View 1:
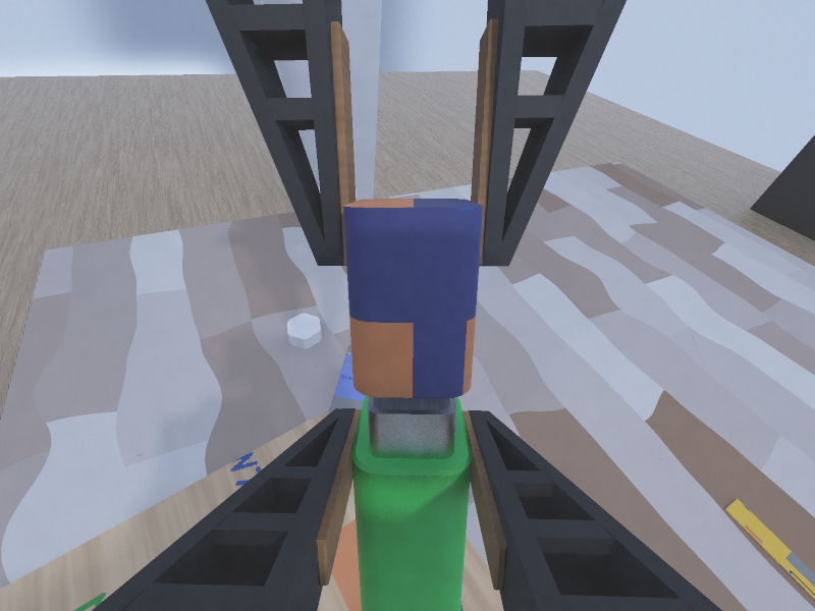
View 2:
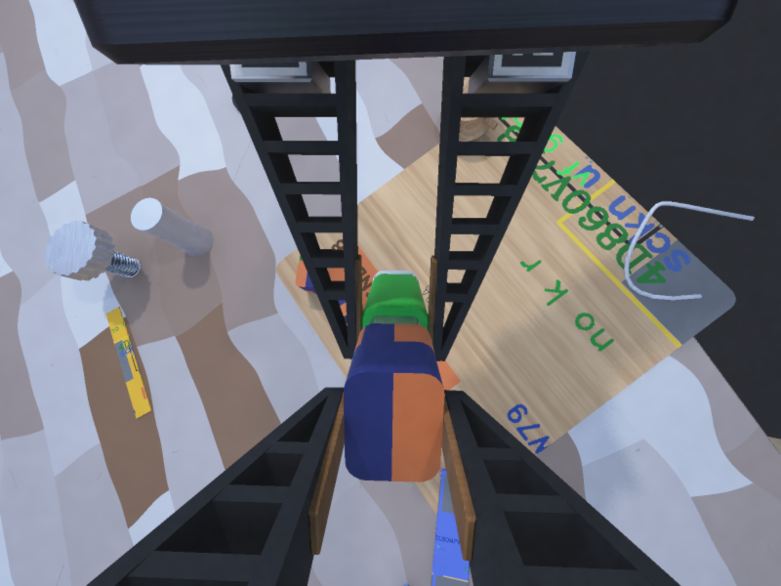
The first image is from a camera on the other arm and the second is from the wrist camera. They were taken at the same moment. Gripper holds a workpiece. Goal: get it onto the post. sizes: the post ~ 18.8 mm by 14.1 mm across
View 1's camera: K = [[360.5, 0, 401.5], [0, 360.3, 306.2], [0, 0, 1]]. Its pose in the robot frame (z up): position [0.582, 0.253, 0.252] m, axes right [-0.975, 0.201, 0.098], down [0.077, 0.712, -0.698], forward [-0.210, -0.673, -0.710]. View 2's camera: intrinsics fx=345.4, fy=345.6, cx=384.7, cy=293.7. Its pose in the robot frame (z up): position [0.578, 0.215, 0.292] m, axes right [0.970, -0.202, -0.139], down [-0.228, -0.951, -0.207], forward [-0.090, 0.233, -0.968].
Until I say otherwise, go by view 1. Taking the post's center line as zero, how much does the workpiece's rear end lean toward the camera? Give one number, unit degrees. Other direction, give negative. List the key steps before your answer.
If it were straight, the workpiece would be seen about 62° from end-on
It's seen about 62° from end-on
Its rear end leans 62 - 62 = 0°
=> 0
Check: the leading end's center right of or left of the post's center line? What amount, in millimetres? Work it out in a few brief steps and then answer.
Leading end at (412, 361), post at (411, 381)
Gap along the axis ≈ 4.0 mm
Pushed straight on, it lands at (411, 381)
Its miss has a component of 0.0 px left
Scale that way ≈ 5.65 px/mm
Offset = 0.0 / 5.65 = 0.0 mm
=> 0.0 mm
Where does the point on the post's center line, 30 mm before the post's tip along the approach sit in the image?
(412, 206)
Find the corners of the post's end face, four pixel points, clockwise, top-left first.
(377, 356), (447, 357), (458, 414), (365, 413)
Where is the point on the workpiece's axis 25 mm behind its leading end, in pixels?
(412, 213)
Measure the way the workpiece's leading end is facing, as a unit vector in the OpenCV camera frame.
[0.00, 0.94, 0.33]
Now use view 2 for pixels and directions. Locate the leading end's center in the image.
(394, 365)
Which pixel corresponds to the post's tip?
(394, 358)
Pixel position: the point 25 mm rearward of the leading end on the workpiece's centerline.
(393, 424)
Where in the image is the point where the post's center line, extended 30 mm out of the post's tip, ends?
(393, 427)
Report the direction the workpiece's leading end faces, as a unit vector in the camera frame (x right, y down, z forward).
[0.03, -0.24, 0.97]
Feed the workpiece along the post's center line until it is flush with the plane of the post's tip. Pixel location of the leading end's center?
(394, 358)
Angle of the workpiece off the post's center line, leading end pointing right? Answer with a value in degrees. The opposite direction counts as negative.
0
